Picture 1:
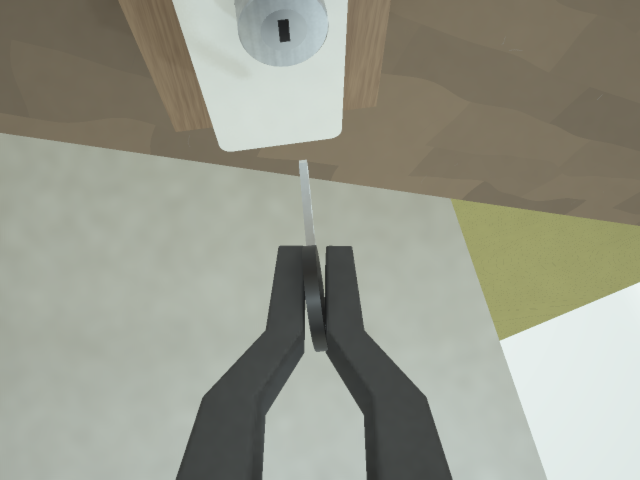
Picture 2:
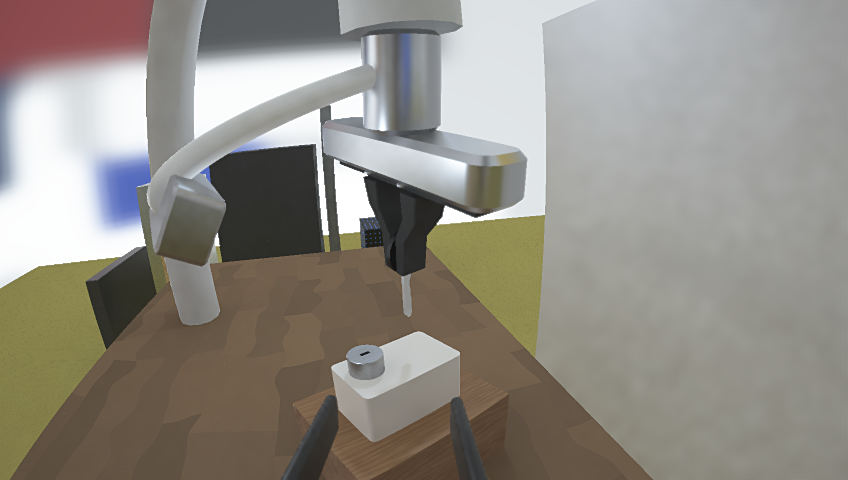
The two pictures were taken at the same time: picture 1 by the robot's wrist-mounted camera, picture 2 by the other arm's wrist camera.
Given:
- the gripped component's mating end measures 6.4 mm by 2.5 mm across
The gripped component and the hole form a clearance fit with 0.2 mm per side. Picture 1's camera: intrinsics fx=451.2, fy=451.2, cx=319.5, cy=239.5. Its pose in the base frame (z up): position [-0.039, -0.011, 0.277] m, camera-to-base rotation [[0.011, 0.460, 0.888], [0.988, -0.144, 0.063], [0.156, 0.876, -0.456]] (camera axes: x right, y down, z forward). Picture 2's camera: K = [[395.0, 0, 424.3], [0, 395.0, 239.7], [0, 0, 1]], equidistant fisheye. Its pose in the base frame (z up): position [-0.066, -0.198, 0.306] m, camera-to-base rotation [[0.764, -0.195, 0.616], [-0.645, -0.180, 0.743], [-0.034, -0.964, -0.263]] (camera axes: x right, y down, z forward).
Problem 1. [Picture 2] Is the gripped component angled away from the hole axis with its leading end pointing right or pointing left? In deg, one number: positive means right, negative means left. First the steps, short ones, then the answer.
Leading end at (408, 315)
20 mm back along its center line: (407, 289)
If it were straight, that would be at (407, 288)
The difference has a component of 0.2 px left
At about 1.51 px/mm, that's 0.2 / 1.51 = 0.1 mm
Its tail end leans asin(0.1 / 20) = 0° that way
Answer: 0

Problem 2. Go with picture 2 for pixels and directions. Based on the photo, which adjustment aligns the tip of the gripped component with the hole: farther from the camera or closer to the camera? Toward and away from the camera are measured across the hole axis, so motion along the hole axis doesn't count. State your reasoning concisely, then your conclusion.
Picture 2: leading end at (408, 315), hole at (364, 353)
Picture 1: leading end at (303, 162), hole at (284, 30)
Let g be the gap along the axis, d the offset away from picture 2's camera, and s the offset to the right in picture 2
s ≈ 30.8 mm
In picture 2 it looks 22.3 mm out along the axis: 0.86 g + 0.52 d - 0.04 s = 22.3
In picture 1 it looks -1.4 mm across the axis (right is positive): 0.8 d - 0.61 s = -1.4
Solving: g = 14.2 mm, d = 21.7 mm
Answer: closer

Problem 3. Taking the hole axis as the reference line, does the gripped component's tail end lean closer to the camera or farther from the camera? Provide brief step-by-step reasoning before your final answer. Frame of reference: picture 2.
If it were straight, the gripped component would be seen about 64° from end-on
It's seen about 59° from end-on
Its tail end leans 64 - 59 = 5° closer to the camera, so its leading end points farther from the camera
Answer: closer
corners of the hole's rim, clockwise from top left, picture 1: (277, 19), (288, 18), (290, 41), (279, 42)
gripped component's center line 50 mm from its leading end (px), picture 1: (317, 307)
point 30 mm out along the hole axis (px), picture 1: (299, 116)
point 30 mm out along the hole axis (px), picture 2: (360, 312)
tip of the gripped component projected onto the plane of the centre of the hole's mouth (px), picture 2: (409, 334)
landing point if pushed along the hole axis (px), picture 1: (297, 127)
